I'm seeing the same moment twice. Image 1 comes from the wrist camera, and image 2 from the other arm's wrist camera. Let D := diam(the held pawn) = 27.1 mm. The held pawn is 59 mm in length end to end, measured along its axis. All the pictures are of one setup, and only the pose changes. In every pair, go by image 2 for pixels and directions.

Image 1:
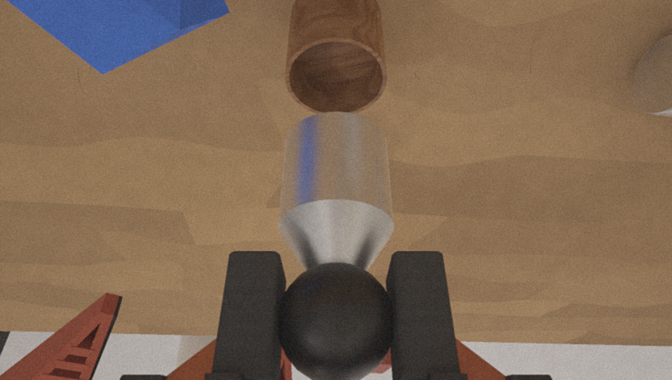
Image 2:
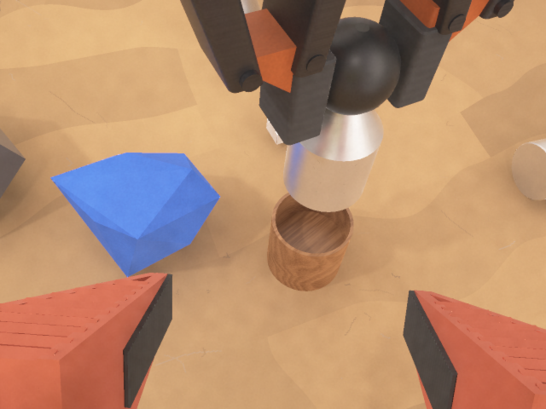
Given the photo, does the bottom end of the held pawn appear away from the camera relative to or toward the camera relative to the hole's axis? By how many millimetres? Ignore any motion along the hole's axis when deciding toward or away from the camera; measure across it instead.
0 mm

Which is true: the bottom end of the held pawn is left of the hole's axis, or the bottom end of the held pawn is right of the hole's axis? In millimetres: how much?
0 mm
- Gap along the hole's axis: 25 mm

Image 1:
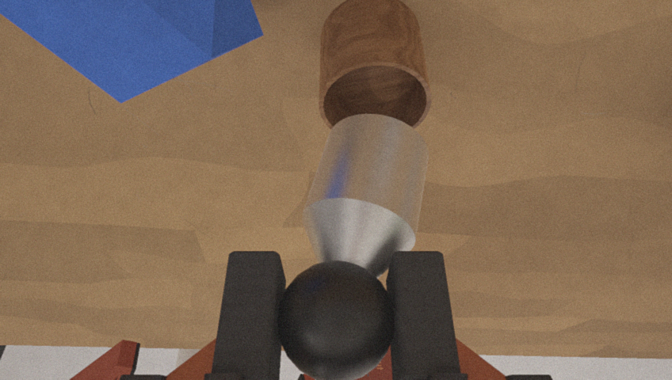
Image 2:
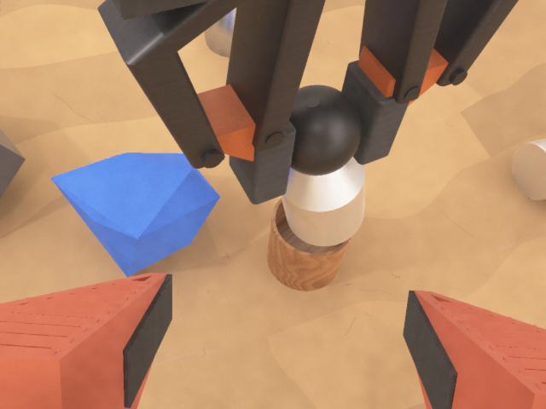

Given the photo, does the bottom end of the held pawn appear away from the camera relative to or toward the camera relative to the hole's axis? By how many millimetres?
Toward, 3 mm

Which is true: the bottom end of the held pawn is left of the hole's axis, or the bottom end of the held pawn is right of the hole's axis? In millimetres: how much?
Right, 3 mm
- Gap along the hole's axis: 12 mm
